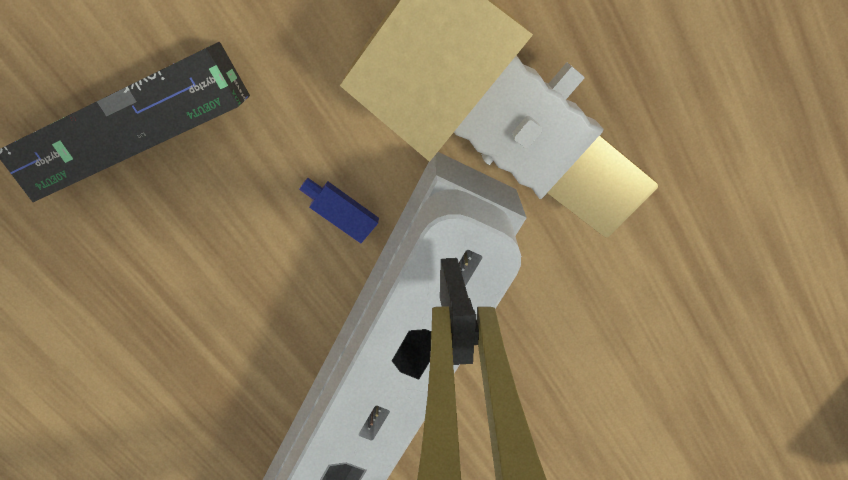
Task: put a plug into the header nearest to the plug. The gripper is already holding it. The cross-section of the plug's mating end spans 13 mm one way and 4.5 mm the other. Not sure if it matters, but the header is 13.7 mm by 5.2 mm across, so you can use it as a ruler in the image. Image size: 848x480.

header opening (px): (463, 272)
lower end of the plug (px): (448, 278)
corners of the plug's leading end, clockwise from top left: (440, 257), (457, 256), (456, 297), (439, 298)
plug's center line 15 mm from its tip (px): (456, 313)
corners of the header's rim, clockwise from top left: (466, 248), (483, 256), (460, 295), (443, 287)
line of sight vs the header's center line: 29°
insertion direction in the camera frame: [0.00, -0.43, 0.90]
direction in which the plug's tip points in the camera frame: [-0.11, -0.52, 0.85]
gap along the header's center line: 9.4 mm
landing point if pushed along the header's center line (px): (447, 261)
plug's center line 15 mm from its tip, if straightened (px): (450, 308)

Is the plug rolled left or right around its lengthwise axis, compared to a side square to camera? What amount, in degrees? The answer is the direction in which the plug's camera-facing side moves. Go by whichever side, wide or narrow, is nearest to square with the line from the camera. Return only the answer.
13° right

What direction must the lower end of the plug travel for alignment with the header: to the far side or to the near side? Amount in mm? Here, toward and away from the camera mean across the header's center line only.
3.7 mm to the far side

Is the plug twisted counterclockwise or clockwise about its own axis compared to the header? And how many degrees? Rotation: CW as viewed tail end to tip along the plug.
26° counterclockwise

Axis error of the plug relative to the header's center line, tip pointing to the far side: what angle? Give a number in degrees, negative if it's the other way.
-6

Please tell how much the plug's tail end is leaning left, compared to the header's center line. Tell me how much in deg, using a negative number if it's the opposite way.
-6

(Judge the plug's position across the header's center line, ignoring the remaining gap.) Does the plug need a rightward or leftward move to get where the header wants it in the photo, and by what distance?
Rightward, 4.2 mm

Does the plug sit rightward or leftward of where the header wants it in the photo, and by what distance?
Leftward, 4.2 mm
